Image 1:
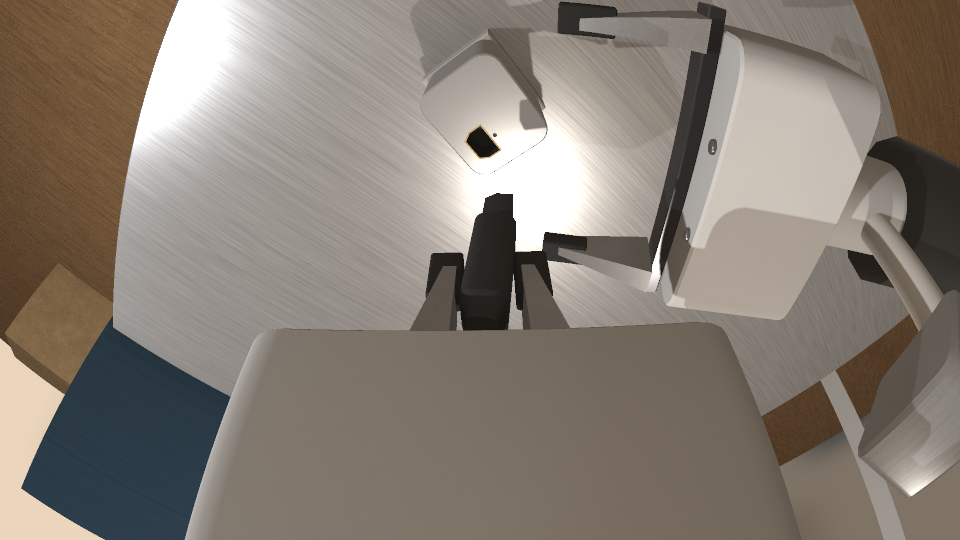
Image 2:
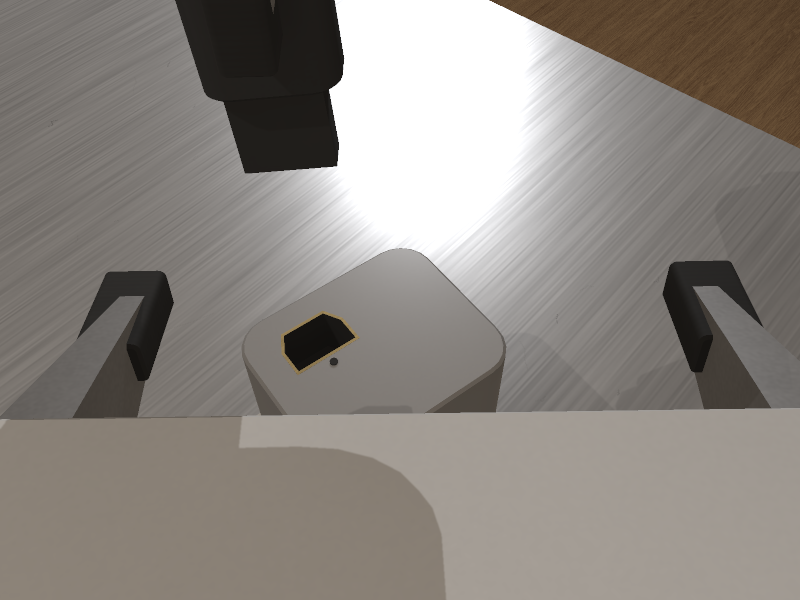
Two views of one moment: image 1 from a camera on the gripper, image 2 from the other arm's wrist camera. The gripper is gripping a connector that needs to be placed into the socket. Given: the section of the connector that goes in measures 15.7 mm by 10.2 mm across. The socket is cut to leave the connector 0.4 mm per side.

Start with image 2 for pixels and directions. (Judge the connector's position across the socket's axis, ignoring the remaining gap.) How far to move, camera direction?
8 mm away from the camera.
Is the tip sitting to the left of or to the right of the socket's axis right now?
Right
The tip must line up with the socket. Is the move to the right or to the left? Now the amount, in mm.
Left, 2 mm
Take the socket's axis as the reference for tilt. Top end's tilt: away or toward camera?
away
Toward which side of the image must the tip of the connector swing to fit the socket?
Left
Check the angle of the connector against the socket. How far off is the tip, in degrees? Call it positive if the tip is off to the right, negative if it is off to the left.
+4°
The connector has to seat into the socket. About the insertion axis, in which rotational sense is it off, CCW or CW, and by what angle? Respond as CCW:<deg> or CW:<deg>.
CW:36
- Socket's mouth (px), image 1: (481, 143)
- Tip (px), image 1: (499, 210)
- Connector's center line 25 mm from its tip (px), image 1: (492, 257)
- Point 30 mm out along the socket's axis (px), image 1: (481, 170)
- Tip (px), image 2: (293, 152)
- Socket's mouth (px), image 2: (315, 339)
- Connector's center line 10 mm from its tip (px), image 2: (282, 102)
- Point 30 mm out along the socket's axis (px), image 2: (301, 261)
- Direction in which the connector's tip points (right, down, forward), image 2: [0.10, 0.68, 0.73]
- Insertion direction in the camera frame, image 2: [0.01, 0.60, 0.80]
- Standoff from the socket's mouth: 68 mm
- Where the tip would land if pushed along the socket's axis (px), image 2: (327, 363)
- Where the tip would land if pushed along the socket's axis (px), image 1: (495, 137)
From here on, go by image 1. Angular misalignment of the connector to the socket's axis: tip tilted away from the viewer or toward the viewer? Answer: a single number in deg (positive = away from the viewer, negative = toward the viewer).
-5
